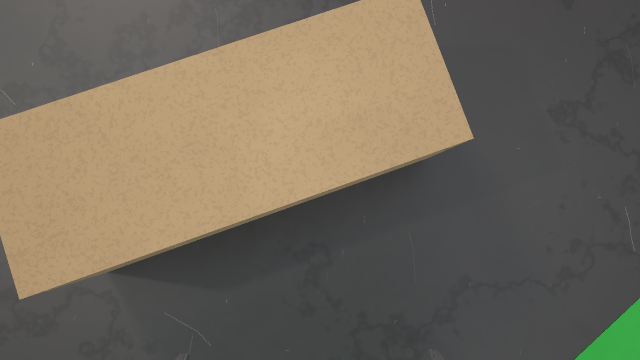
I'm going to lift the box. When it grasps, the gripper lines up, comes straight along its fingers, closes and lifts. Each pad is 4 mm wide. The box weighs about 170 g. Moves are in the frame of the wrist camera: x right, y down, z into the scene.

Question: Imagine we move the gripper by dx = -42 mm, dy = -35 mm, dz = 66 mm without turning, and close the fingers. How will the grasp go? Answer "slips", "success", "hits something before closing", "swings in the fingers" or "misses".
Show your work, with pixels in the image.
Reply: Open fingertips: (149, 219) and (303, 218)
Their height above the table: 15 mm
Way in: a finger hits the box at (111, 267).
Answer: hits something before closing

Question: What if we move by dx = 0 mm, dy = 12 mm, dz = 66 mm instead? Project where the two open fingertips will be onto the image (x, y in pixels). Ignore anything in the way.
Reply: (236, 317) and (389, 315)
